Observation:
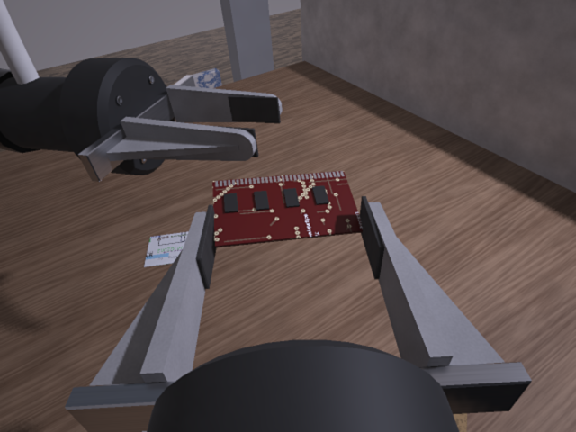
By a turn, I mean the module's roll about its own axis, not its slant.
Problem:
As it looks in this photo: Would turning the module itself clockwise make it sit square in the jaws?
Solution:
no
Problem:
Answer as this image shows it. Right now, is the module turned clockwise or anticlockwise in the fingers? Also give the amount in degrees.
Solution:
clockwise, 5°
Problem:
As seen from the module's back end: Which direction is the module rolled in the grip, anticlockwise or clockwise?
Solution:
clockwise
